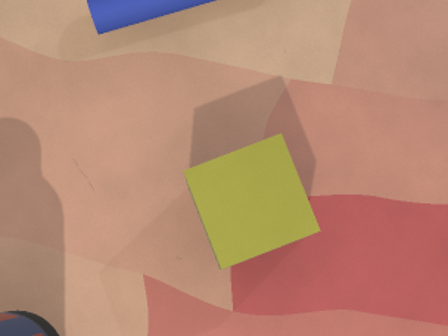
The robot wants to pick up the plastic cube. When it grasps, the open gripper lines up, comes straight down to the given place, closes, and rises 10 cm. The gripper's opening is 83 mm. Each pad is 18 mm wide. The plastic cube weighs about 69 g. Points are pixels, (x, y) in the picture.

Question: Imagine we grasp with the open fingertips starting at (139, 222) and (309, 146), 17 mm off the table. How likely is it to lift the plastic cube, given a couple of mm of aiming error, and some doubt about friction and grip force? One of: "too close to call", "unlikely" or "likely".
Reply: likely
